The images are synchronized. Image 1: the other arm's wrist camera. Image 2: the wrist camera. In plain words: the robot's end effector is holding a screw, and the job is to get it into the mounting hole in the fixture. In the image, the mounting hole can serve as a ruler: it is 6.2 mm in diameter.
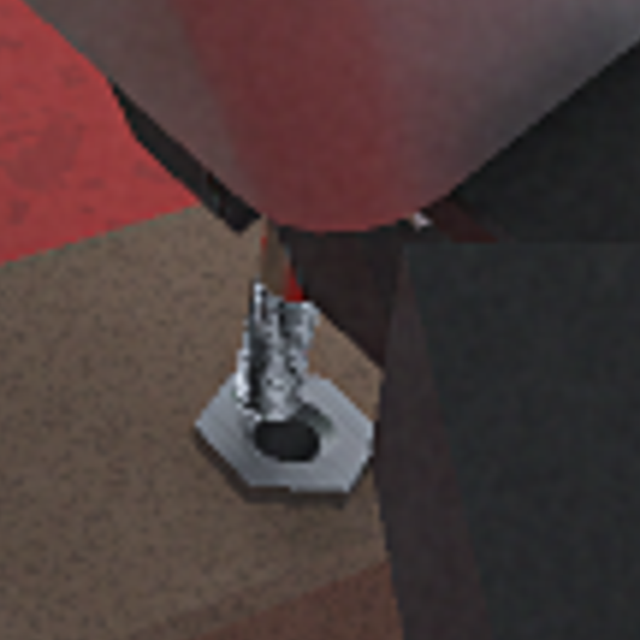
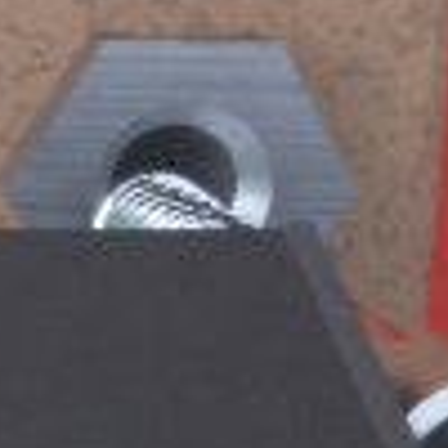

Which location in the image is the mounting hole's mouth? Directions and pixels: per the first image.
x=288, y=429

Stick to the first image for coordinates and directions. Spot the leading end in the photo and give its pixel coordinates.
x=266, y=398

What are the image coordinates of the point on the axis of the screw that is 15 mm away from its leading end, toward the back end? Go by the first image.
x=289, y=277

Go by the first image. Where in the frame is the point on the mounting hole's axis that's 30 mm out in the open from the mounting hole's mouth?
x=345, y=156

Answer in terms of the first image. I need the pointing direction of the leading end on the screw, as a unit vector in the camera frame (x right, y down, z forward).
[-0.05, 0.77, 0.63]

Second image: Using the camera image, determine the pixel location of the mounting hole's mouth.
x=181, y=191

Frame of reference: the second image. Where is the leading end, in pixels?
x=151, y=230

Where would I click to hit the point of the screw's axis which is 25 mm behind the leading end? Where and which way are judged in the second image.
x=424, y=442

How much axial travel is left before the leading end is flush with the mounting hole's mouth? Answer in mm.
2.5 mm

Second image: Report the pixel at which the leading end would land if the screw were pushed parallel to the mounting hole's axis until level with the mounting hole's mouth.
x=133, y=217

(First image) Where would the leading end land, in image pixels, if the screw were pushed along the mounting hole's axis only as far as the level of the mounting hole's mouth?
x=261, y=418

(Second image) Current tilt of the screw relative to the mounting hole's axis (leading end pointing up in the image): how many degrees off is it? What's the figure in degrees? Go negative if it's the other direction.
4

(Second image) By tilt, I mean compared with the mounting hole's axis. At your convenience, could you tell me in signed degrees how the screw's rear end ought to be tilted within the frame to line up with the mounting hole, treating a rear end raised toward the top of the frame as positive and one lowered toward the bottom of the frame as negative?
+4°

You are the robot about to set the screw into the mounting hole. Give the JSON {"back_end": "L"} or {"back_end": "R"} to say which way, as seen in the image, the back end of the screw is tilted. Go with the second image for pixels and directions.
{"back_end": "R"}

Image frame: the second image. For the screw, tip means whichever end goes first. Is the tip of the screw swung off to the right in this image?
No.

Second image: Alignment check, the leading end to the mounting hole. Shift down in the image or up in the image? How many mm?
Up, 1.3 mm

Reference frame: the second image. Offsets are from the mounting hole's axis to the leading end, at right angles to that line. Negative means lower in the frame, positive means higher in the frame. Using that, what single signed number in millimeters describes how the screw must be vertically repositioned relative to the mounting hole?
+1.3 mm

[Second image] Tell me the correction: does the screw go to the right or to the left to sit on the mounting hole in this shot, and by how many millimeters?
To the right, 2.2 millimeters

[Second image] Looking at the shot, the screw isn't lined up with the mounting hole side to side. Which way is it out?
Left
